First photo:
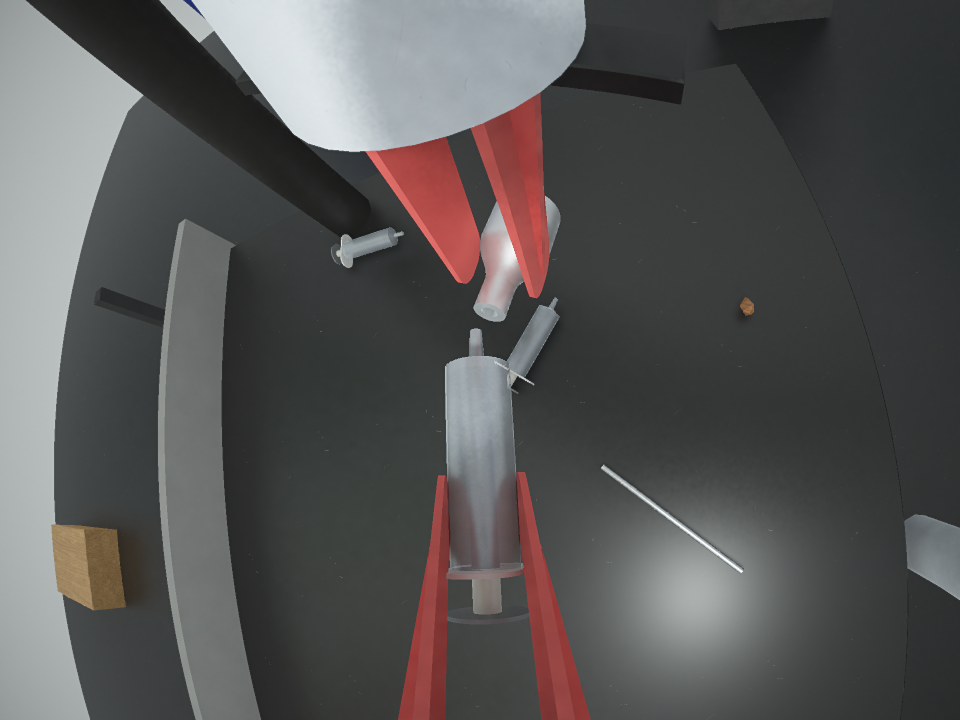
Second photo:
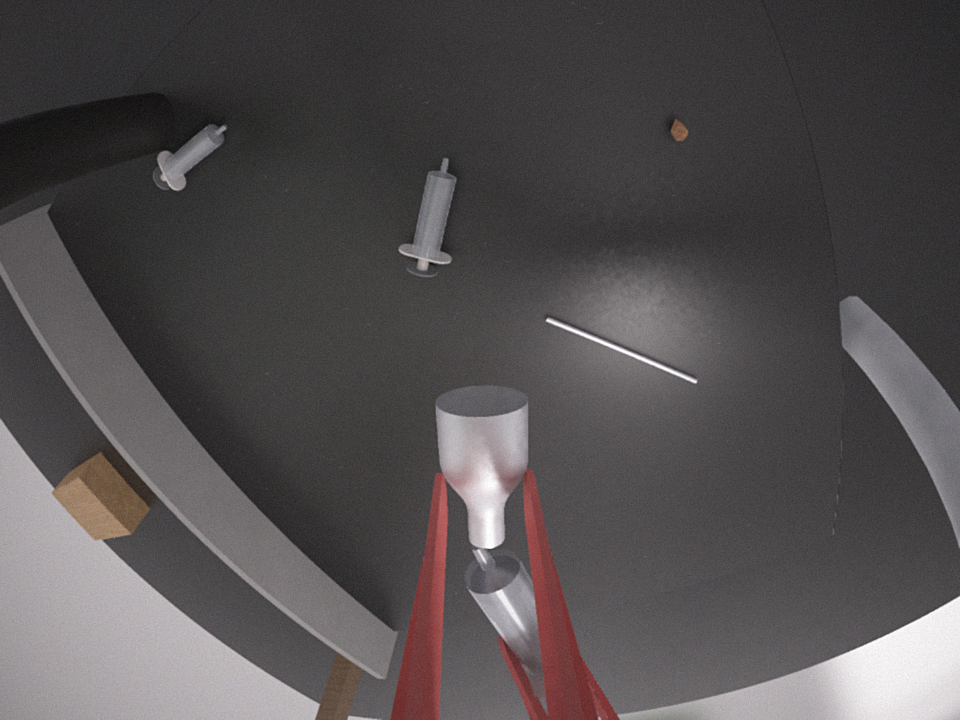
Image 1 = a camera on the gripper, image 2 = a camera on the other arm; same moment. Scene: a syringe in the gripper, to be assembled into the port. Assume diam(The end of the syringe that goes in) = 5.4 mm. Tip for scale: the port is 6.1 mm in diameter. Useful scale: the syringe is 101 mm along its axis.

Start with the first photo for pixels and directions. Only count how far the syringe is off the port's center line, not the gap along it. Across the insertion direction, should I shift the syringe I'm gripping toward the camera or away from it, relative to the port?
I should shift it toward the camera.
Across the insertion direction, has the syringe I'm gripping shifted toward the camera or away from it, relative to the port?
It has shifted away from the camera.
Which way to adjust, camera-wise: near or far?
Near.
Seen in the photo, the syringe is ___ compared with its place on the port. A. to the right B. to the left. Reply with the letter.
B
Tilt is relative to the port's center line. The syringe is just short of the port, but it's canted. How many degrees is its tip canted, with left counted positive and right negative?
+21°
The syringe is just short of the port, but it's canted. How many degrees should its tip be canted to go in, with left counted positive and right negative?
-21°
